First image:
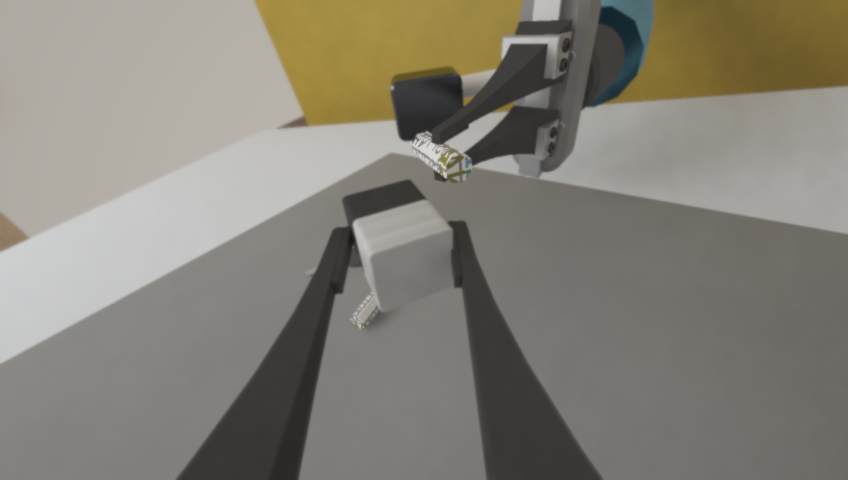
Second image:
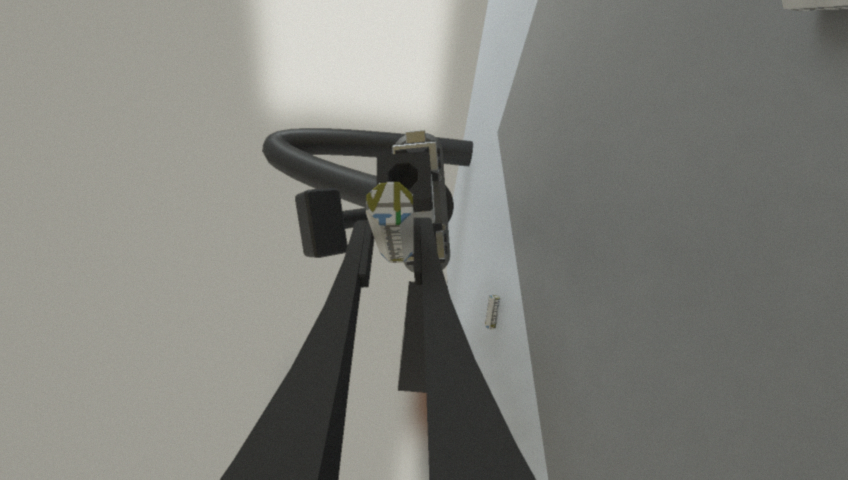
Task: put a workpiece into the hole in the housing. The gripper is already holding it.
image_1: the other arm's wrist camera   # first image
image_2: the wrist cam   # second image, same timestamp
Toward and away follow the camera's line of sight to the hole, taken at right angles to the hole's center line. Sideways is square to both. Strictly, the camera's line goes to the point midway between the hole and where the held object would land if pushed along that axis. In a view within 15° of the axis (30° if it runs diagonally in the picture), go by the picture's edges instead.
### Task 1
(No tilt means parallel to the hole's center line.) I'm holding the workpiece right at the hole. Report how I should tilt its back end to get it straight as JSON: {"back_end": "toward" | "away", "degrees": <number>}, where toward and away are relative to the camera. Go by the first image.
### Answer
{"back_end": "toward", "degrees": 5.9}
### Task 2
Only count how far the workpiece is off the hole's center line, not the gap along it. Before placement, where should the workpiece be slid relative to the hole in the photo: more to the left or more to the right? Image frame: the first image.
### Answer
It should be slid more to the left.
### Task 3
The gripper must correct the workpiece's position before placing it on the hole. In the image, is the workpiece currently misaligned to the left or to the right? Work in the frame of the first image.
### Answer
To the right
